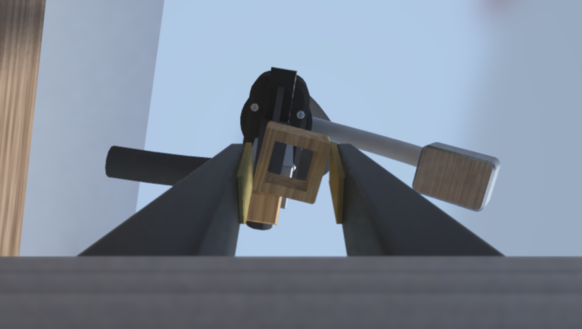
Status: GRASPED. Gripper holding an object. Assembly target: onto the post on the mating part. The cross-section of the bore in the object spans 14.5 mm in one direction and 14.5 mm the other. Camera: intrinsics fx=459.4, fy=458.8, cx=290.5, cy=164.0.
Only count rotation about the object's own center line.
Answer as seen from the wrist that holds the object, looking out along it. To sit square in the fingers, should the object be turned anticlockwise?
Yes
